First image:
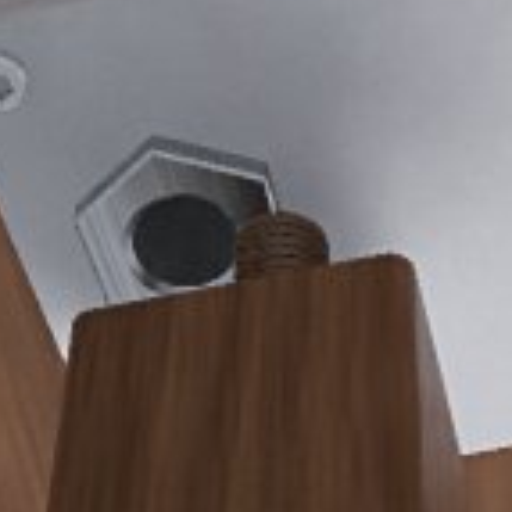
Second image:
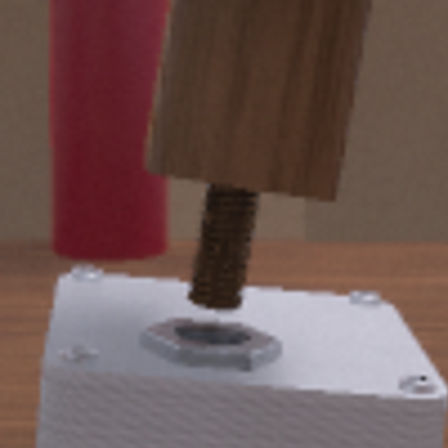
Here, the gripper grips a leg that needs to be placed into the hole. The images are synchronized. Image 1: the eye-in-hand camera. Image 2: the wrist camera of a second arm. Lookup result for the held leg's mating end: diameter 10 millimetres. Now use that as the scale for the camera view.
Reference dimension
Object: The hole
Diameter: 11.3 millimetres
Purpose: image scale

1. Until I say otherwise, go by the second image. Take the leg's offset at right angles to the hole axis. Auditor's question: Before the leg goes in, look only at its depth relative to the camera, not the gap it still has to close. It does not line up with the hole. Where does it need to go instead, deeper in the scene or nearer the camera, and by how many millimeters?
Nearer the camera, 10.4 mm
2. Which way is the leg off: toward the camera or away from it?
Away from the camera, 10.4 mm.
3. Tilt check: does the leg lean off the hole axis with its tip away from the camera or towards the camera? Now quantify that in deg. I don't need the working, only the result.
Away, 2°
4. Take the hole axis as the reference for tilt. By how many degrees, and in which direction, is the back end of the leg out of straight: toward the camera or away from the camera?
2°, toward the camera
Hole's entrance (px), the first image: (185, 248)
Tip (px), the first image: (282, 247)
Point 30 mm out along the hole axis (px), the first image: (175, 434)
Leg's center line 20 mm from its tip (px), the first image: (278, 381)
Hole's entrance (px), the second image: (212, 334)
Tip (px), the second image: (213, 303)
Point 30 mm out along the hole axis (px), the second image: (230, 158)
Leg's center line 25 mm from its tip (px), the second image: (238, 163)
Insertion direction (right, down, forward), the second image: [-0.10, 0.99, 0.12]
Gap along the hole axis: 3.0 mm
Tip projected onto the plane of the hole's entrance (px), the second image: (212, 320)
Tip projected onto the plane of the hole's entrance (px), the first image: (282, 230)
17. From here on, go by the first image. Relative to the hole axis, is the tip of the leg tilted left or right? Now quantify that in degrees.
Right, 1°
